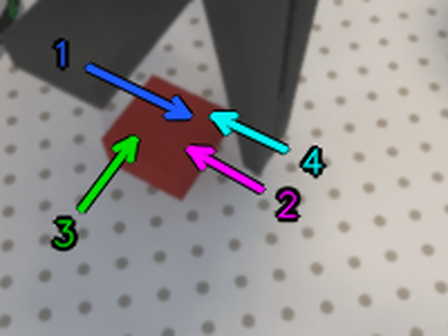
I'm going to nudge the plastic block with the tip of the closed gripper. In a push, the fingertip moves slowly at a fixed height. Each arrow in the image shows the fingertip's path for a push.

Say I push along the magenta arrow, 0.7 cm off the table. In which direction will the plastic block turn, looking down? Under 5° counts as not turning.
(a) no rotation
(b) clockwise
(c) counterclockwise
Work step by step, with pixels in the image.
The push goes from (260, 189) to (191, 149).
In the image, it goes mostly left.
The center of mass is at (166, 136).
The push's line passes through the center of mass.
Pushing left, through the center of mass, slides it with almost no turn.
Answer: a
